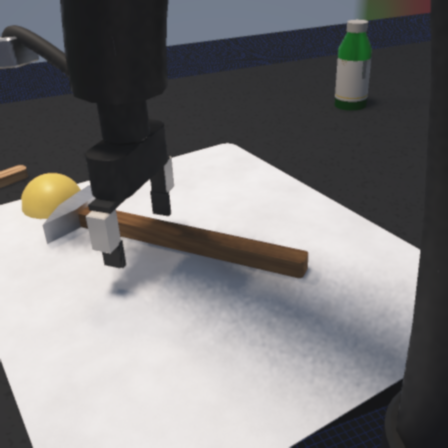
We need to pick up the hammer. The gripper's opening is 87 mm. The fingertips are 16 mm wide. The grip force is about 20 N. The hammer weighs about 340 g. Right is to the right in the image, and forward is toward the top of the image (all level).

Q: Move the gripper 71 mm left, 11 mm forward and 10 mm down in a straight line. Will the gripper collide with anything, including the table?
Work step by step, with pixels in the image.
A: Path of the gripper's tip: [140, 237] to [71, 242]
Height above the table: 21 mm to 11 mm
After 30 mm, a finger hits the hammer at [125, 216].
Answer: Yes.
